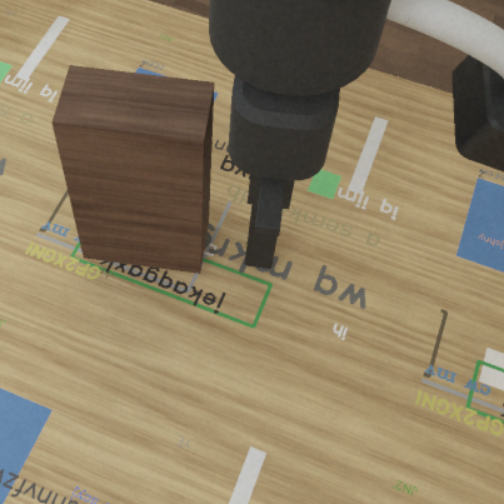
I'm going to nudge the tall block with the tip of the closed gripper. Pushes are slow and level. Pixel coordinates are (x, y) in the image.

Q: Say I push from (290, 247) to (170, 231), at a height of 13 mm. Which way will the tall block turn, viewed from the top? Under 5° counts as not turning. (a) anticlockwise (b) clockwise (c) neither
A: c
